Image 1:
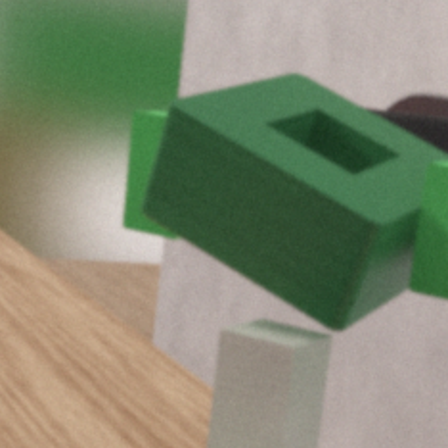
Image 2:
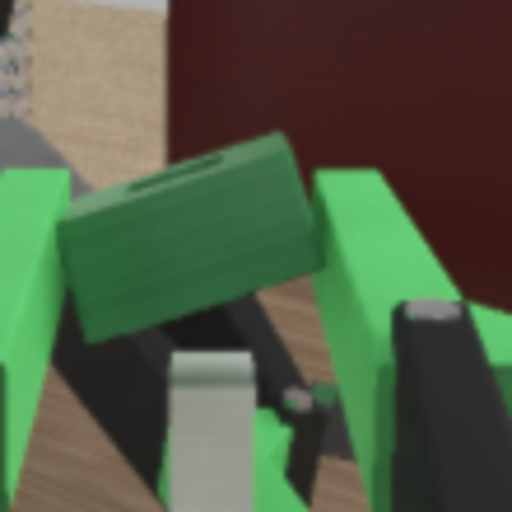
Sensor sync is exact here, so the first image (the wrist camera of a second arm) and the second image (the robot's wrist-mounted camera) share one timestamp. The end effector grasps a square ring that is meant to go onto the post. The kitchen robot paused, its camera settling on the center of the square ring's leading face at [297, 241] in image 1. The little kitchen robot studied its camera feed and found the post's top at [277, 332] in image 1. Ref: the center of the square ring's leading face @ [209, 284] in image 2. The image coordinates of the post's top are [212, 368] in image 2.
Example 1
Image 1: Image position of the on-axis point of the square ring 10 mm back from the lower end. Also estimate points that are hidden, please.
[324, 168]
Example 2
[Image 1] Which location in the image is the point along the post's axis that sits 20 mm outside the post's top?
[298, 167]
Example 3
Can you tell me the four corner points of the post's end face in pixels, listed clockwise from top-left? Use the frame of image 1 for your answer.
[220, 328], [262, 318], [333, 335], [294, 347]
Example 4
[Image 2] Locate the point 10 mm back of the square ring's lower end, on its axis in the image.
[183, 204]
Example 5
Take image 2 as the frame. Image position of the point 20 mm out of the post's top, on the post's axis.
[214, 209]
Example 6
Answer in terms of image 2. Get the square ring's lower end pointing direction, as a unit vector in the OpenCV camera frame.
[0.31, 0.95, -0.04]
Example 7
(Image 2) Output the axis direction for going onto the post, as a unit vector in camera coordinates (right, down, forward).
[-0.01, 0.99, 0.15]
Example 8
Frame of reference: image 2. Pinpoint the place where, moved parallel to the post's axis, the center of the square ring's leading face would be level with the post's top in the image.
[208, 373]
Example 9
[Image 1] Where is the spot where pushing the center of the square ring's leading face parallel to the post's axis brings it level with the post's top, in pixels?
[286, 331]
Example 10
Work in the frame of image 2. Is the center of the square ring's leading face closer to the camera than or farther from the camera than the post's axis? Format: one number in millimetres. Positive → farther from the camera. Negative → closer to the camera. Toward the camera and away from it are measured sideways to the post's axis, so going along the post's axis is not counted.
-1
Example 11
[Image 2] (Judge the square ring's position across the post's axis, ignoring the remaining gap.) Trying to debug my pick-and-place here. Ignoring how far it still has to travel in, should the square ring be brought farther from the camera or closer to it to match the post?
Farther
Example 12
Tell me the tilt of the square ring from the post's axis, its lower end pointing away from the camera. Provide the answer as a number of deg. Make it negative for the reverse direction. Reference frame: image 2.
-11
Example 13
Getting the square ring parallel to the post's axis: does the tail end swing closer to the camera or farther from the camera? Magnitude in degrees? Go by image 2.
closer, 11°
